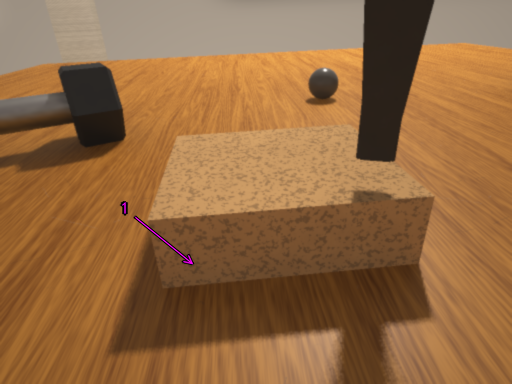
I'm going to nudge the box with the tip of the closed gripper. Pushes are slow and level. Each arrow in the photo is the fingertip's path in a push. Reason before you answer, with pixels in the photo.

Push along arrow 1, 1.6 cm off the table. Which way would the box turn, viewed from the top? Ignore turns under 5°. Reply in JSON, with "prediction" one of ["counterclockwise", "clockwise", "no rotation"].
Center of mass: (276, 188)
Path: (135, 217) to (192, 263)
Looking along the push, its line passes 5.9 cm right of the center of mass.
Pushing on the right turns it counterclockwise.
Answer: {"prediction": "counterclockwise"}
